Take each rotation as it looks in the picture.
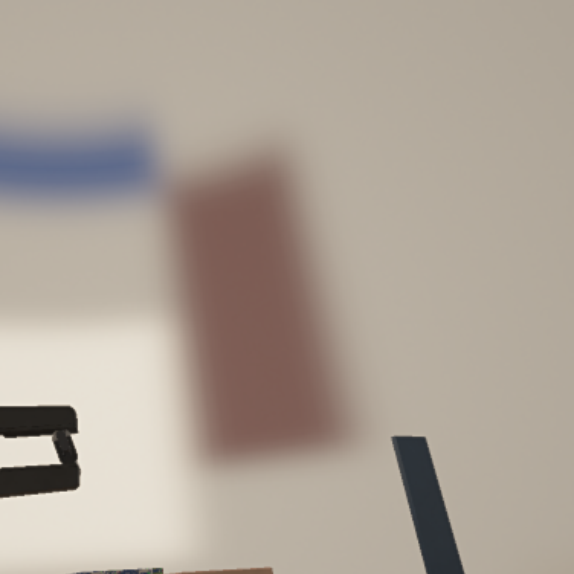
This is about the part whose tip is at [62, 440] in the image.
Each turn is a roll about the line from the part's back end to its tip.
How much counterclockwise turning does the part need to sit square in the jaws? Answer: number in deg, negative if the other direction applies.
-18
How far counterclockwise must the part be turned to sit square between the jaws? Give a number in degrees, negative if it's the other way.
-18
